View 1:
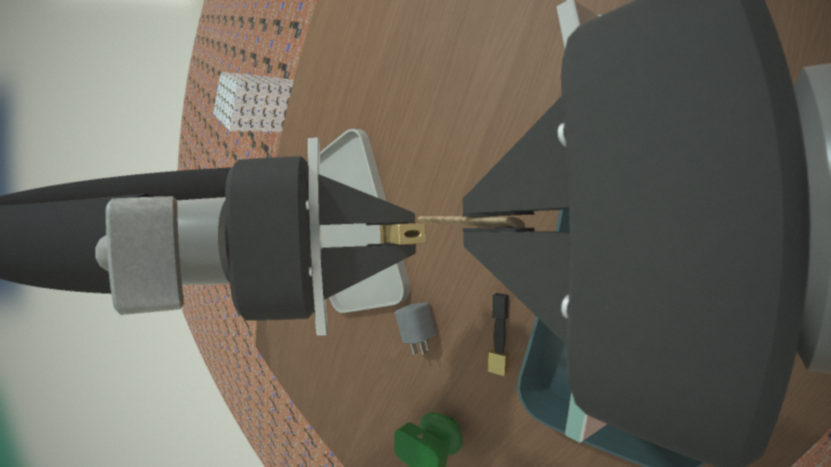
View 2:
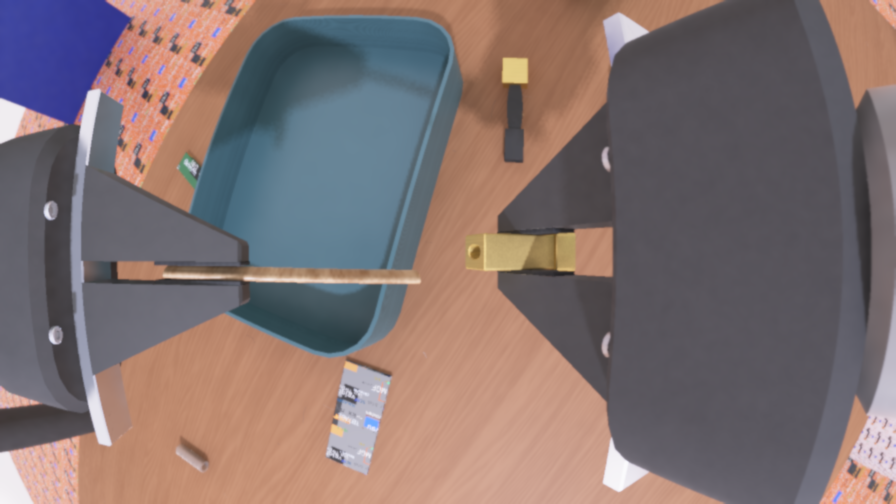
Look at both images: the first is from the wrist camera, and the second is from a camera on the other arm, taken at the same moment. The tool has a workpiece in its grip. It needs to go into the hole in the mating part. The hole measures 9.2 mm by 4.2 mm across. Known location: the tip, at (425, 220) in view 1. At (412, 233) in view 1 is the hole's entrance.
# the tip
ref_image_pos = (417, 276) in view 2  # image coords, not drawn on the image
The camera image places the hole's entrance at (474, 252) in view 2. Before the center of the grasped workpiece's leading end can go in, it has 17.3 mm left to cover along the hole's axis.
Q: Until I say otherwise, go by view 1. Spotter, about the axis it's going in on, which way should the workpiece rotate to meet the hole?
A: Counterclockwise
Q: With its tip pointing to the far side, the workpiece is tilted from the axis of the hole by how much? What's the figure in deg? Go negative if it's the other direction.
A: 1
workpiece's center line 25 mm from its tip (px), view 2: (330, 275)
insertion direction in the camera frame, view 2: [0.95, 0.00, 0.30]
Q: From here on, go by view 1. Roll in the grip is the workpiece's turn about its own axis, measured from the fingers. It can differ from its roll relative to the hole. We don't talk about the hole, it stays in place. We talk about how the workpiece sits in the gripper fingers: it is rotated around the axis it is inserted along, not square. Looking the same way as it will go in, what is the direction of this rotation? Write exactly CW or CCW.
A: CW
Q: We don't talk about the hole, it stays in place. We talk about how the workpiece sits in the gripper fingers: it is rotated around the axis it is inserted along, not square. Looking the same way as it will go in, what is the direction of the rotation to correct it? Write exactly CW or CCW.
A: CCW
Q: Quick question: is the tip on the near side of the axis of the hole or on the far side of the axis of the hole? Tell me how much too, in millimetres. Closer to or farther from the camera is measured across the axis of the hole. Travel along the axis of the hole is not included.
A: 0.3 mm to the near side
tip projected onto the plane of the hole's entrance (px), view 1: (412, 220)
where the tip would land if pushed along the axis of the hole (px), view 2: (474, 275)
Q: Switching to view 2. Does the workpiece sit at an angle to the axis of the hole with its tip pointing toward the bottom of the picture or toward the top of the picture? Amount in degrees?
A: 1 degree down
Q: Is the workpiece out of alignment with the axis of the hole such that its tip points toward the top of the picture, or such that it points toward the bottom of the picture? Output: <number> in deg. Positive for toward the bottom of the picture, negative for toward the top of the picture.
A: 1
